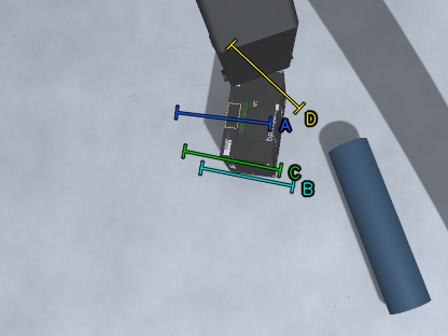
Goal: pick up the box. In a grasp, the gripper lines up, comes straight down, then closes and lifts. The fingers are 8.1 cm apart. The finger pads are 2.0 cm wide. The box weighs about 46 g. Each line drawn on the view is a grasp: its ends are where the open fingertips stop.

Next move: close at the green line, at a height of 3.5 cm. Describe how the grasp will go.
It's held firmly, and lifts cleanly.
